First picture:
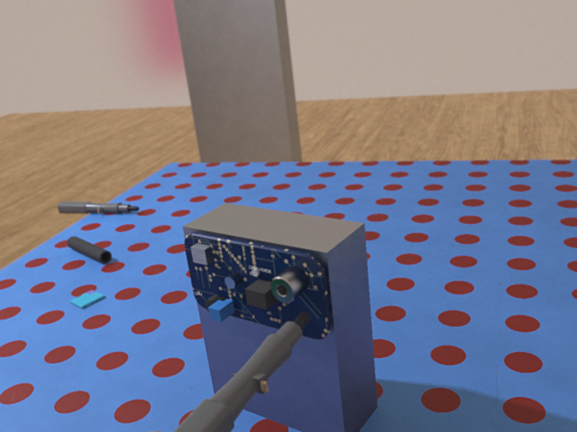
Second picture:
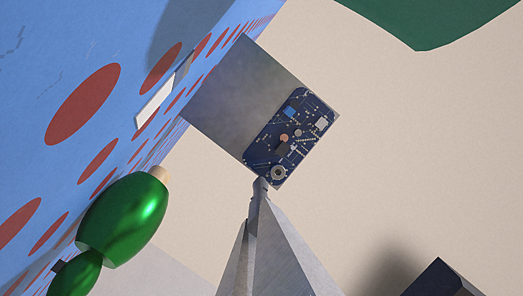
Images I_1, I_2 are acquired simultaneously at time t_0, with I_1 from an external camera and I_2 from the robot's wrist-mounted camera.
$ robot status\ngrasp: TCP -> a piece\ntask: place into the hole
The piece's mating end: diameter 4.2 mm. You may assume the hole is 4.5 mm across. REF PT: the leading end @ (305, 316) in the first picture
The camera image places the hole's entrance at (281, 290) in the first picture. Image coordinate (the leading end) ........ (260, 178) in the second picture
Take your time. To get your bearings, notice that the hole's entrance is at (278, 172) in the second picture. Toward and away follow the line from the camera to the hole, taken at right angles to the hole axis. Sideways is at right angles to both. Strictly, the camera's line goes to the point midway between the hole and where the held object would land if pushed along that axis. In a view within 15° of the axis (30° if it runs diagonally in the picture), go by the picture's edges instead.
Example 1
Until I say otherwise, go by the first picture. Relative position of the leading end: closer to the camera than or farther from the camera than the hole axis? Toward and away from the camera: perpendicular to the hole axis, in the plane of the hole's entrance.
Closer
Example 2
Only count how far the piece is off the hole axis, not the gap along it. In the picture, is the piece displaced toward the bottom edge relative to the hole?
Yes
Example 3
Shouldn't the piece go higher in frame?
Yes
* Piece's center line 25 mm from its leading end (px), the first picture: (268, 357)
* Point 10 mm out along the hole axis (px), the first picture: (265, 303)
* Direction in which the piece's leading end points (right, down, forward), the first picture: [0.51, -0.43, 0.75]
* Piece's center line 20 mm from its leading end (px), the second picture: (260, 186)
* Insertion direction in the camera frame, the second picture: [-0.08, -0.18, 0.98]
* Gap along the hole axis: 1.5 mm
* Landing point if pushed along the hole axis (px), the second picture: (260, 177)
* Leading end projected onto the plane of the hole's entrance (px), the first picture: (308, 314)
